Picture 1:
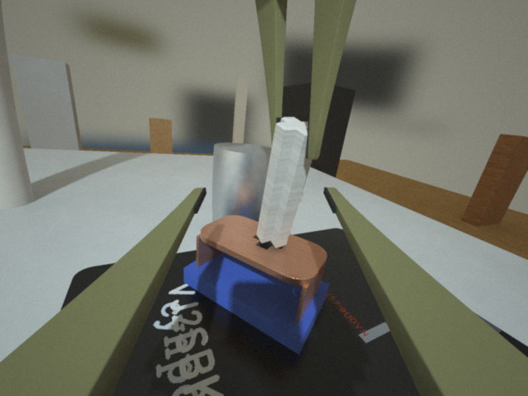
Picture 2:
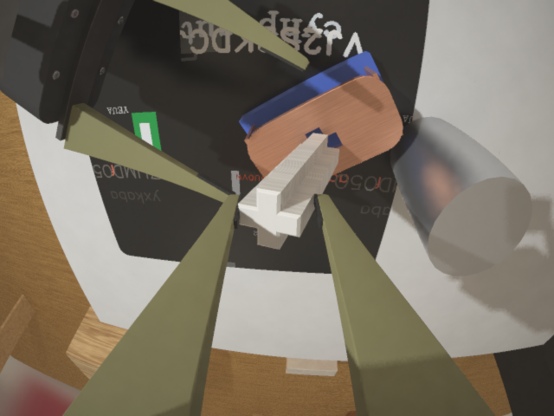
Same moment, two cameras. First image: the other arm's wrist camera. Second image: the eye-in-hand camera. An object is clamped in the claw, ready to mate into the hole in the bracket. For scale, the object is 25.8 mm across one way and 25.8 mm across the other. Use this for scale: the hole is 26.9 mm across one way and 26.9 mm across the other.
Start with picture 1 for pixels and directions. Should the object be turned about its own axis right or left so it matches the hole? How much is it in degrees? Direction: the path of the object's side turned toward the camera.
right, 31 degrees
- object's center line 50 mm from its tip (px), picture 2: (298, 180)
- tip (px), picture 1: (272, 236)
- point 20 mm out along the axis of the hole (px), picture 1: (272, 218)
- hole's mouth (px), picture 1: (269, 240)
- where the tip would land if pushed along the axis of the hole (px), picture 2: (319, 149)
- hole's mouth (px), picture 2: (321, 147)
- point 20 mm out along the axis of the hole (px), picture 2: (323, 160)

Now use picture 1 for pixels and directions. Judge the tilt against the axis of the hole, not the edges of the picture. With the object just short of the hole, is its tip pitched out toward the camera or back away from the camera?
Back away from the camera

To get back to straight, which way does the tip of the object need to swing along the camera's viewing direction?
Toward the camera
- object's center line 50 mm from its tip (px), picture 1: (284, 185)

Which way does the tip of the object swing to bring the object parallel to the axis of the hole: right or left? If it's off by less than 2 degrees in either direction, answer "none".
right
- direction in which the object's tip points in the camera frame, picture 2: [0.34, -0.44, 0.83]
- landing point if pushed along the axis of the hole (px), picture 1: (272, 240)
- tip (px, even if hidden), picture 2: (319, 152)

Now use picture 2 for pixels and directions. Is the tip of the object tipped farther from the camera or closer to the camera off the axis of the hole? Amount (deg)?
farther, 9 degrees

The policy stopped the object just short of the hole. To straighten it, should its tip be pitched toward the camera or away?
Its tip should be pitched toward the camera.
